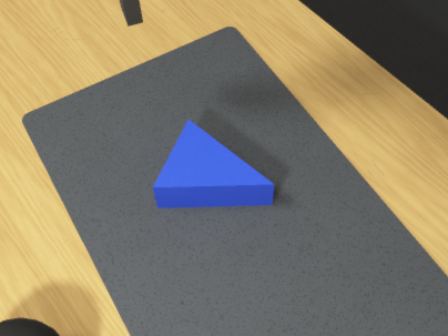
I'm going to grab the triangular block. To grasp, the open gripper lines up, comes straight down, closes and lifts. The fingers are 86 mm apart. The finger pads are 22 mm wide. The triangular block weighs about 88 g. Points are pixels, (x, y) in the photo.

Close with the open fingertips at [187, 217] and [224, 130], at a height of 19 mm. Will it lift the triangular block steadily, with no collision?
Yes
